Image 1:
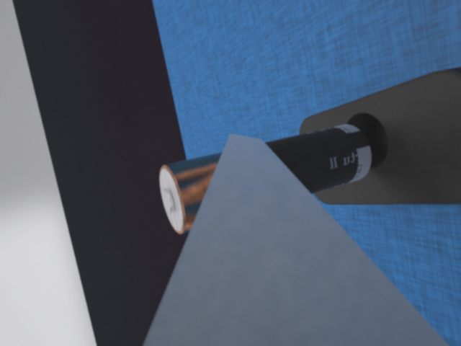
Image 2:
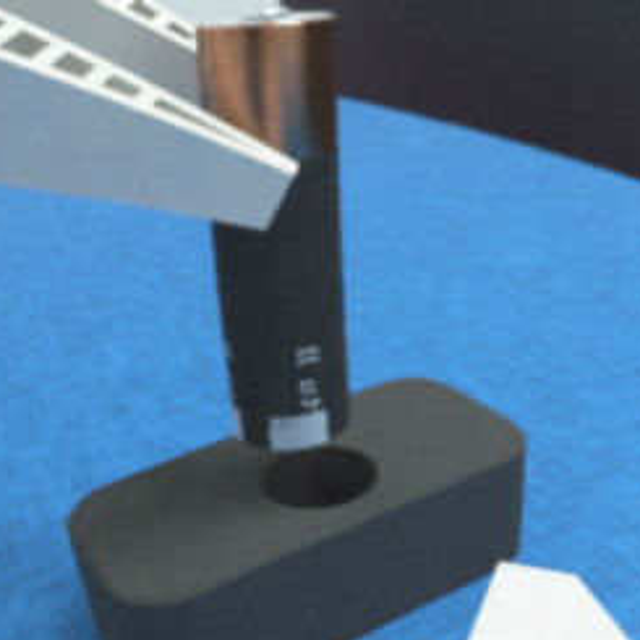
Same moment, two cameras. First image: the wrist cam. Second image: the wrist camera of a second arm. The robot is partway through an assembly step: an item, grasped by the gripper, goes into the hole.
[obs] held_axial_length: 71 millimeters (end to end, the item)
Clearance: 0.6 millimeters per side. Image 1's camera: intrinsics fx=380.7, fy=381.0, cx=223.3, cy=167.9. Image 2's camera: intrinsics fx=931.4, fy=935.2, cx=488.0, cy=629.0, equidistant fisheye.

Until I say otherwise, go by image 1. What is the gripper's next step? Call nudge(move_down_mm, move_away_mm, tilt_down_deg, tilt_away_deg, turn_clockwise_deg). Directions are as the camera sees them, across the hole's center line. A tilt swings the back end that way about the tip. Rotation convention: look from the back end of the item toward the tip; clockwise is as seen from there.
nudge(-2.7, 2.9, 0, 0, 0)
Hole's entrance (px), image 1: [364, 141]
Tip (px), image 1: [349, 152]
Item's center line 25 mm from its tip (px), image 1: [294, 167]
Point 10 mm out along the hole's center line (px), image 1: [345, 146]
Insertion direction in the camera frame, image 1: [0.89, -0.22, 0.40]
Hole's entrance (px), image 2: [318, 475]
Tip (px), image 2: [292, 422]
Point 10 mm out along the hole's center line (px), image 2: [314, 428]
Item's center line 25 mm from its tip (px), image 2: [280, 290]
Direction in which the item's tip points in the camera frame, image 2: [-0.03, 0.75, 0.66]
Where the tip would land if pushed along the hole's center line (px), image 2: [297, 475]
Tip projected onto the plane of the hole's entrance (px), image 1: [372, 146]
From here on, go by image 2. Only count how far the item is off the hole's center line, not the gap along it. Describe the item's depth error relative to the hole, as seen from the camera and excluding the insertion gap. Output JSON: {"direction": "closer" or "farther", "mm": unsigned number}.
{"direction": "farther", "mm": 0.9}
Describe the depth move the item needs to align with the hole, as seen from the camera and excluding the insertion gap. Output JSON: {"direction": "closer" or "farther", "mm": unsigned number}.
{"direction": "closer", "mm": 0.9}
